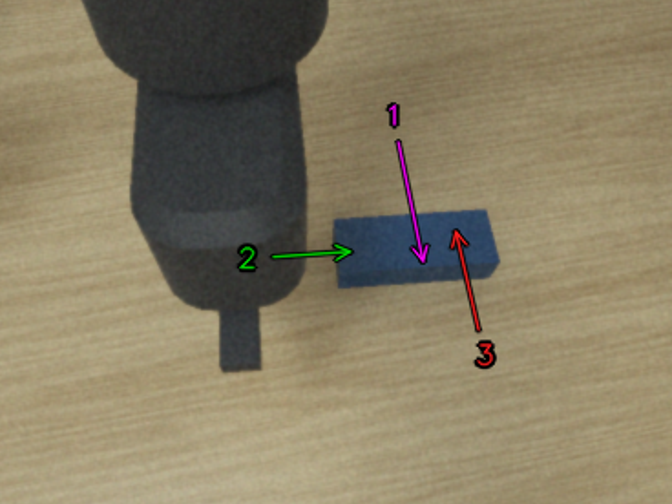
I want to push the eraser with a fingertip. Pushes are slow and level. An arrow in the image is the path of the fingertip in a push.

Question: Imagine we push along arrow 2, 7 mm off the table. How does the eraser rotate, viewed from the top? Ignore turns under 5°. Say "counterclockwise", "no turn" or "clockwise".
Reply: no turn
